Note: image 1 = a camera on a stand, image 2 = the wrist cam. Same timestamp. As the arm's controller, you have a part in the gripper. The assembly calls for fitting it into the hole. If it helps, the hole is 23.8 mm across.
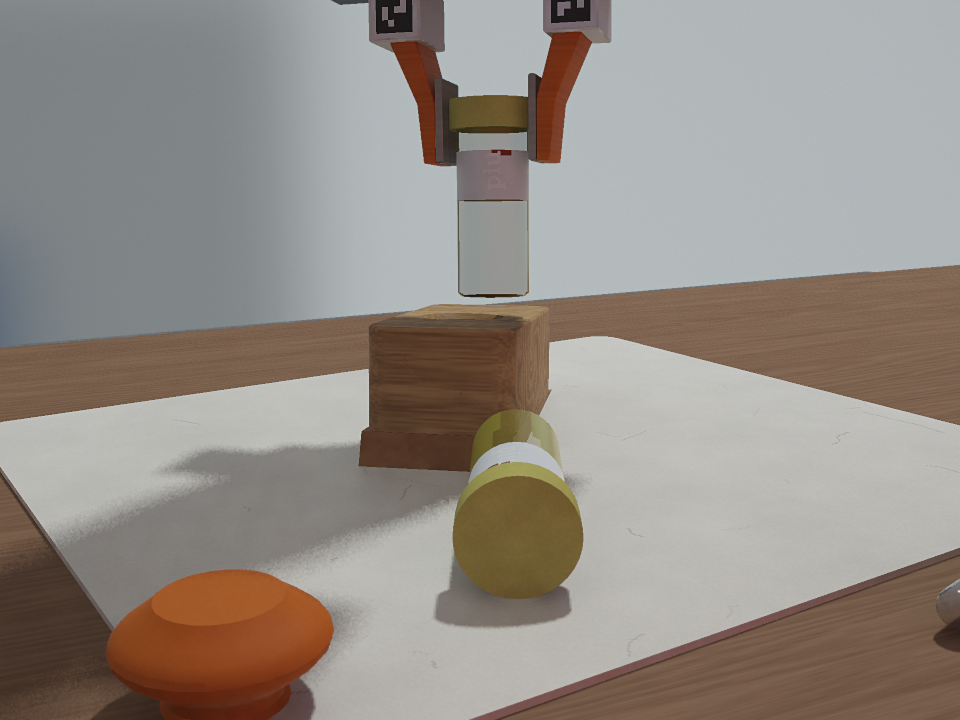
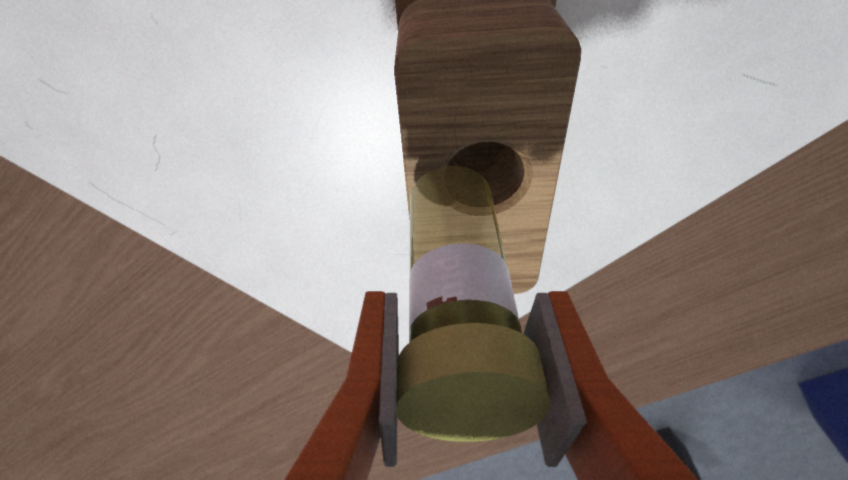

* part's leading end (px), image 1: (493, 295)
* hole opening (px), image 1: (461, 316)
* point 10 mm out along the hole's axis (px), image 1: (461, 286)
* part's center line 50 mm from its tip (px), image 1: (492, 140)
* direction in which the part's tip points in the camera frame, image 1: [0.01, 0.99, 0.12]
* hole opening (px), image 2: (484, 180)
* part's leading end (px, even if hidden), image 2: (450, 197)
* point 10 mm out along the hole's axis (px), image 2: (488, 201)
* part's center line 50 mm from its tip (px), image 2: (466, 350)
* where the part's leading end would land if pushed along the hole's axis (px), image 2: (449, 183)
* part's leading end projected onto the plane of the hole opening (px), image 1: (493, 317)
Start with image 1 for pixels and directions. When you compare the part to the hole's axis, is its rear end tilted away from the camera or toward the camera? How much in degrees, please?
0 degrees
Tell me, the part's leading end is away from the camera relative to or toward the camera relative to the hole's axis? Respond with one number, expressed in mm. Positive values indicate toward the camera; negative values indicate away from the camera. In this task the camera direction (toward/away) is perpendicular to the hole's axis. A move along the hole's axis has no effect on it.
1.6
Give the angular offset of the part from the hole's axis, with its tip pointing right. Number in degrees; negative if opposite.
1
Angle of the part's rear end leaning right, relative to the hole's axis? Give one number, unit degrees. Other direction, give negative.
-1
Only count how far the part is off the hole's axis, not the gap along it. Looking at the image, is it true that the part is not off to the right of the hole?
No
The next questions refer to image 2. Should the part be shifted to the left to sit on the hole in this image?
No
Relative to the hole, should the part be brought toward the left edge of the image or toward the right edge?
It should be brought toward the right edge.
